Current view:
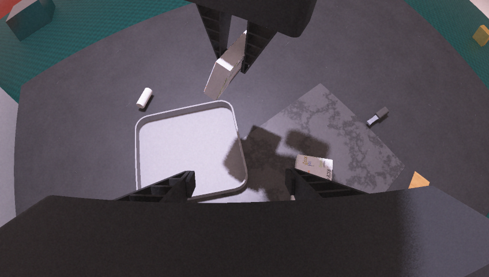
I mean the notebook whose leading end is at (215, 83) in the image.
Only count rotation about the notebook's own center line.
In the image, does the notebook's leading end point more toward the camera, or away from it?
Toward
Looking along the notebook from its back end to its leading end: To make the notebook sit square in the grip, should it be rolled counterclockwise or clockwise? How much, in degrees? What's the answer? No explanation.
15° clockwise
